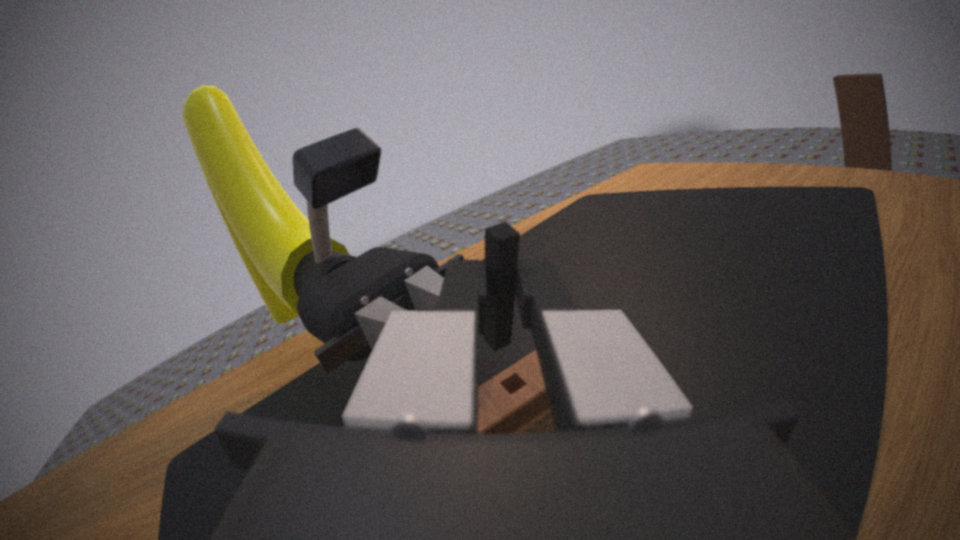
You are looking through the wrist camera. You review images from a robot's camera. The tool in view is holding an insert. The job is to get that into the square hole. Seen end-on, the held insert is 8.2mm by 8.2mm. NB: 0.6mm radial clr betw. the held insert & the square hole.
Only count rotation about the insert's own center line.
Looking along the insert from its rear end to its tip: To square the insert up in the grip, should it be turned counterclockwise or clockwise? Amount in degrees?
clockwise, 31°
